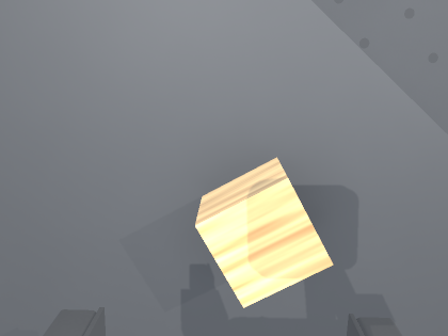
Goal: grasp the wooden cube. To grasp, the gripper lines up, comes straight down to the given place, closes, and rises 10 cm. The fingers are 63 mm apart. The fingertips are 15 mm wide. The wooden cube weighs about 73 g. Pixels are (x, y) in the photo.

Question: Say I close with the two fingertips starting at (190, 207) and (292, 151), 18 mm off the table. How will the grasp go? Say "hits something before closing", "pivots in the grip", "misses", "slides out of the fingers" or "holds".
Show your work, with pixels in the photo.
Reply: Way in: clear.
The fingers overlap it by 31 mm from their tips.
Width at the pads: 49 mm
Once gripped, the pads press on it head-on.
Weight: about 73 g
Center of mass: (261, 227), 24 mm horizontally from the middle of where it's gripped
The pads can hold that.
Answer: holds
